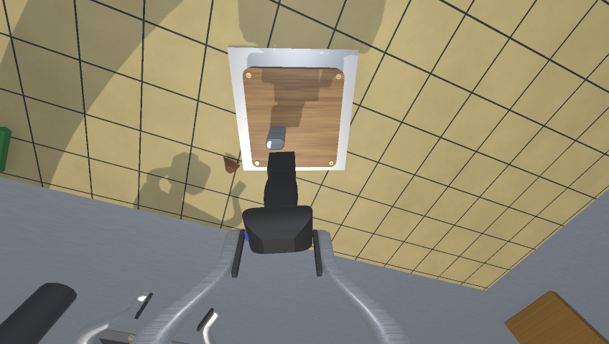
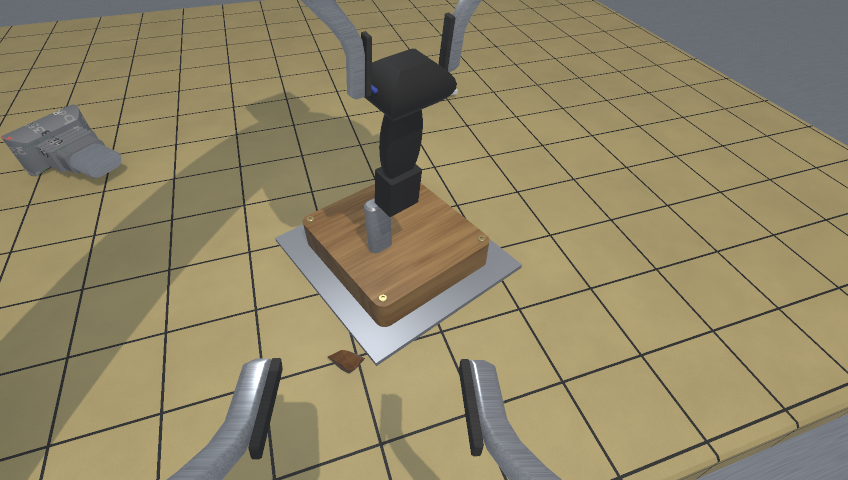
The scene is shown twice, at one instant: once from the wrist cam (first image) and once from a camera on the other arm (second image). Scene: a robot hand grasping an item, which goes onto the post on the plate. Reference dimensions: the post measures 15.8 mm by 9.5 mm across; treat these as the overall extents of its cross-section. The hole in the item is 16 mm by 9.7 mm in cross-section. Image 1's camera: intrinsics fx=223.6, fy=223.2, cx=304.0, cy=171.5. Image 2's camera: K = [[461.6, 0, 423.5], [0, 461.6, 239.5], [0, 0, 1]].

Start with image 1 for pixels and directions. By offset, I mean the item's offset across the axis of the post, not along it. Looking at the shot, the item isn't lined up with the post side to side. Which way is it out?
Right

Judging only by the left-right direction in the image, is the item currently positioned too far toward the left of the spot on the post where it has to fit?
No

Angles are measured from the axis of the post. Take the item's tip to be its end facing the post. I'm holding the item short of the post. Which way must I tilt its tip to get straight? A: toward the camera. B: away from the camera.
B

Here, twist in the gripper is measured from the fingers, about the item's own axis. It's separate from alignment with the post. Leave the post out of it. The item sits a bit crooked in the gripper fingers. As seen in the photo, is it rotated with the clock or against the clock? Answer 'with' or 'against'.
against

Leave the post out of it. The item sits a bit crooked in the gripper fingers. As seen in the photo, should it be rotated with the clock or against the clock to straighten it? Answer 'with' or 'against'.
with

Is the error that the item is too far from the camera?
Yes

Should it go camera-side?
Yes.

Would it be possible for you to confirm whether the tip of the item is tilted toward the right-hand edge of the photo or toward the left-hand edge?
It is tilted toward the left-hand edge.

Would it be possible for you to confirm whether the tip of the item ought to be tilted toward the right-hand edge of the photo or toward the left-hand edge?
It ought to be tilted toward the right-hand edge.
